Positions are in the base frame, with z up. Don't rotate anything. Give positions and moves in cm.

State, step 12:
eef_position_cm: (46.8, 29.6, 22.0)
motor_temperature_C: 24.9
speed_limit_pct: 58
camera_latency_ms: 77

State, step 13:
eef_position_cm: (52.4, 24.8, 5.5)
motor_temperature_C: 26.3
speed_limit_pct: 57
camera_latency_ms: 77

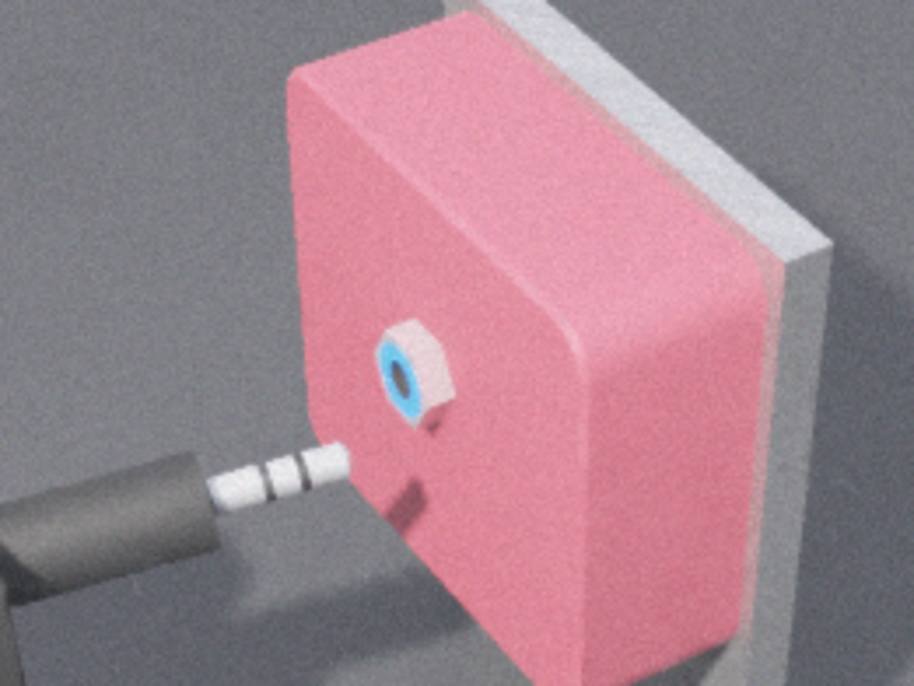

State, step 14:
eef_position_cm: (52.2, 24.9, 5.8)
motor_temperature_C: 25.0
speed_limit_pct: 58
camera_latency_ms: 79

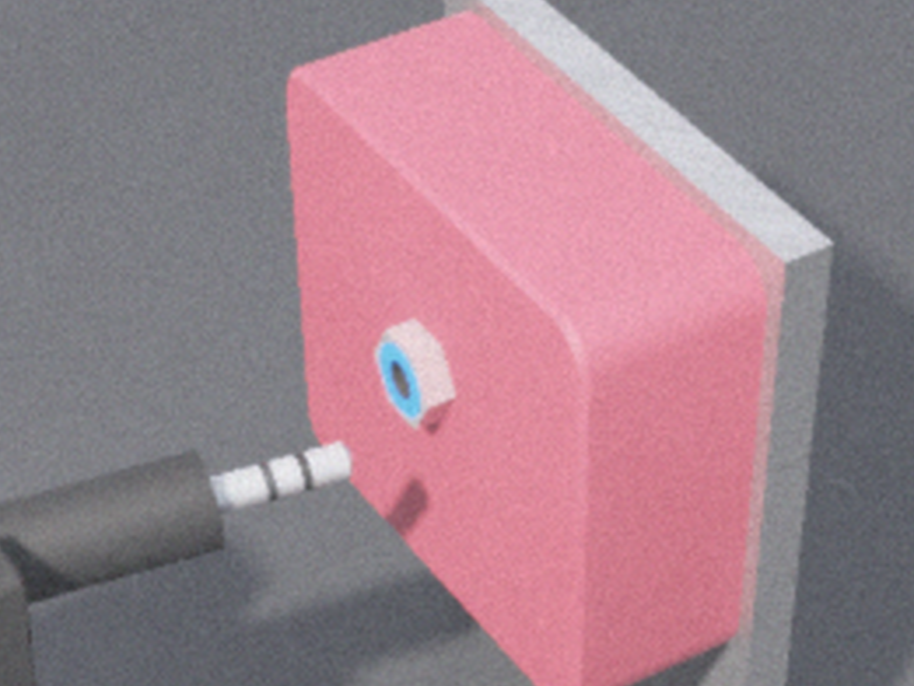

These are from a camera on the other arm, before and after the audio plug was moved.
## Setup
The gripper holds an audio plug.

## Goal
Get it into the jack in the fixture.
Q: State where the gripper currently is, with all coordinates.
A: (52.2, 24.9, 5.8)
